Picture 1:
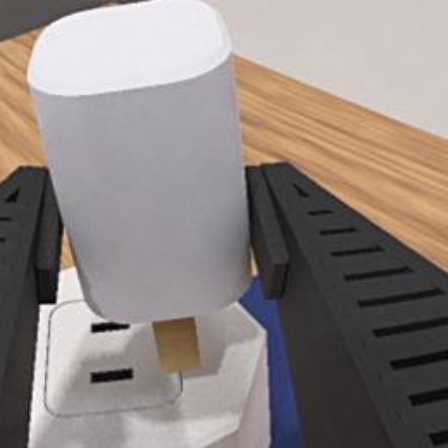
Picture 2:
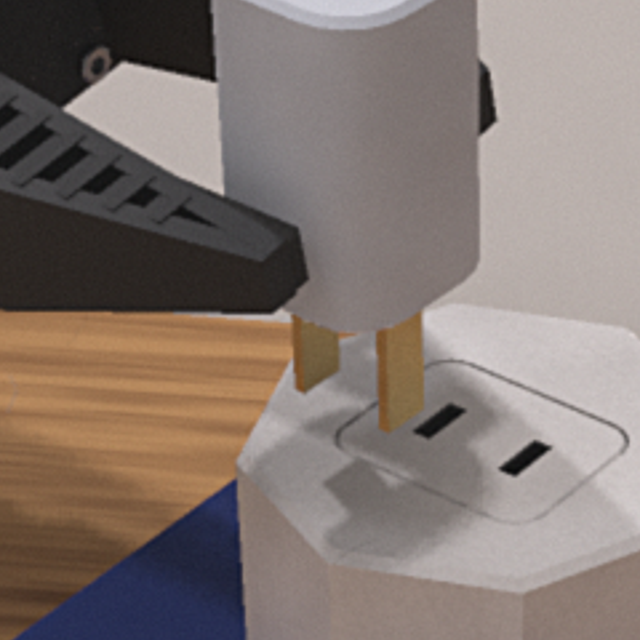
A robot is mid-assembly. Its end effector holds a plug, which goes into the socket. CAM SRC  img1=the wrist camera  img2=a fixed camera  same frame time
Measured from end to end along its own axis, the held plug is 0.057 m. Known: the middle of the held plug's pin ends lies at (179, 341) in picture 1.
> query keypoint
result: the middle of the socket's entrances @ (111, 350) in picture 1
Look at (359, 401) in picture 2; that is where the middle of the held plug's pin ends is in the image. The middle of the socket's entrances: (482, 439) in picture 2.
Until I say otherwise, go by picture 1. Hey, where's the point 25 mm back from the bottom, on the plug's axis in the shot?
(160, 234)

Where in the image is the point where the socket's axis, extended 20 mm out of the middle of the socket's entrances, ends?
(91, 276)

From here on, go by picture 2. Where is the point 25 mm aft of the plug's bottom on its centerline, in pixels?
(353, 217)

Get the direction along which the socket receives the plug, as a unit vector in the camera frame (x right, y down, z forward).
[-0.04, 0.79, 0.61]

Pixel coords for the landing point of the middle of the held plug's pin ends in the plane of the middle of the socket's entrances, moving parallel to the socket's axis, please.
(361, 465)

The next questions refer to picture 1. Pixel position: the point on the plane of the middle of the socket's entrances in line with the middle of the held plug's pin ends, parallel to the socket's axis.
(184, 373)

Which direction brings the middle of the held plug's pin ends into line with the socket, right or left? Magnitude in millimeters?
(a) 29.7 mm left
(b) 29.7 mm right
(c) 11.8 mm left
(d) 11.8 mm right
c

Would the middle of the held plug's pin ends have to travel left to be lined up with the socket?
Yes

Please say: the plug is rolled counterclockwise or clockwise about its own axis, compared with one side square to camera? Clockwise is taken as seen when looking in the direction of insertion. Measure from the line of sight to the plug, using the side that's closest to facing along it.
Clockwise

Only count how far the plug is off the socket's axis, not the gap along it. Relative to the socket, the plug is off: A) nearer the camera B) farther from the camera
A

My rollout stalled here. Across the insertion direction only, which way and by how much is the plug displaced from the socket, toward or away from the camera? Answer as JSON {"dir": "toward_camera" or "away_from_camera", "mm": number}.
{"dir": "toward_camera", "mm": 9.2}
